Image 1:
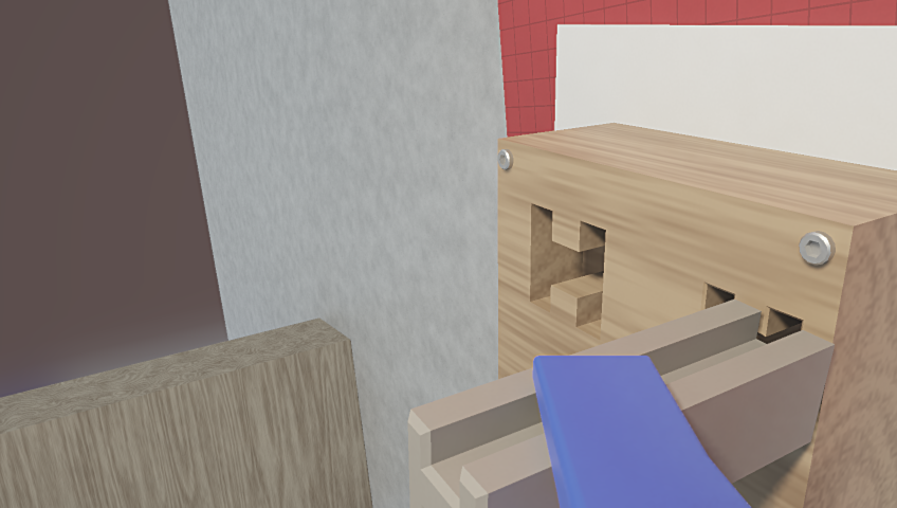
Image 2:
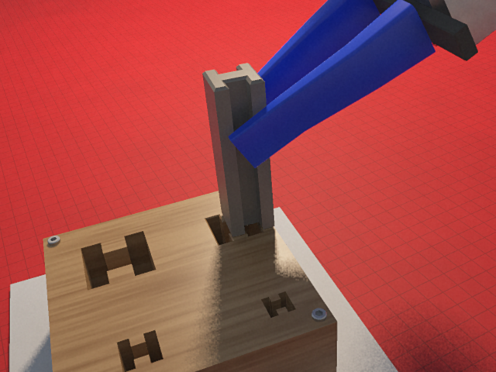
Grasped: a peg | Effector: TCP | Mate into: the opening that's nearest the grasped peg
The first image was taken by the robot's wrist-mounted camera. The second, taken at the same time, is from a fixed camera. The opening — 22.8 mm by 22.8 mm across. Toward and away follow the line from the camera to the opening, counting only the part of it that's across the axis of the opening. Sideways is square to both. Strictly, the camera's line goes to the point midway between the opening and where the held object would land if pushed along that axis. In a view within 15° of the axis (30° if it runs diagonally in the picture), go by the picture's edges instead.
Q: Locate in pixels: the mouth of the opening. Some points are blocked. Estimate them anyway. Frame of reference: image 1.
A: [743, 351]
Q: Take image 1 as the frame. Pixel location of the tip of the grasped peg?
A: [775, 366]
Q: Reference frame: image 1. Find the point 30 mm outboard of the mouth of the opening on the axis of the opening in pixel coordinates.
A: [641, 391]
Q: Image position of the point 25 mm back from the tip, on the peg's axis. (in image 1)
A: [690, 402]
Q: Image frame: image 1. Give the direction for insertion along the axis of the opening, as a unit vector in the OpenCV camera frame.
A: [0.86, -0.19, 0.47]
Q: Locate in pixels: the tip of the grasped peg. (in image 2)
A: [247, 220]
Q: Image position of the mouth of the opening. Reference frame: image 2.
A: [233, 225]
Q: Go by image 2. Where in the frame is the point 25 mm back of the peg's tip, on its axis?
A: [243, 180]
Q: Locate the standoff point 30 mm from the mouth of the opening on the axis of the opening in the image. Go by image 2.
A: [227, 175]
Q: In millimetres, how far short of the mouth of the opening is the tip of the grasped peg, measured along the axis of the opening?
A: 0.2 mm
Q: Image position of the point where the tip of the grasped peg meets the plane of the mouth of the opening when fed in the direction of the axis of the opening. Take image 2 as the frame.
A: [247, 220]
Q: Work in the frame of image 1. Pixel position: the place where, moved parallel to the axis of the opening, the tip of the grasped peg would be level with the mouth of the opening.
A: [775, 366]
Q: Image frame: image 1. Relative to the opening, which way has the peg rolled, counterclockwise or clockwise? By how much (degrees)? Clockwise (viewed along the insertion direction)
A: 3.2° clockwise
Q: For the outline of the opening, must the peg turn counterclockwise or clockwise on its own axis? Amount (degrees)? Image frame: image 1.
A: 3.2° counterclockwise
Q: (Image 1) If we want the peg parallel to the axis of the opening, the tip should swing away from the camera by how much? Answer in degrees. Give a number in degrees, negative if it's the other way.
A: 0.0
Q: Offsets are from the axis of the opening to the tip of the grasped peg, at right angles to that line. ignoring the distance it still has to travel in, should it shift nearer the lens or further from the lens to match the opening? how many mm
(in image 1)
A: further from the lens, 5.7 mm
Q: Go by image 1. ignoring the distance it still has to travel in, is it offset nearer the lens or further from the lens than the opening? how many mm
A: nearer the lens, 5.7 mm
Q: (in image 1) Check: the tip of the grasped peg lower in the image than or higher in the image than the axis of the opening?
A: lower
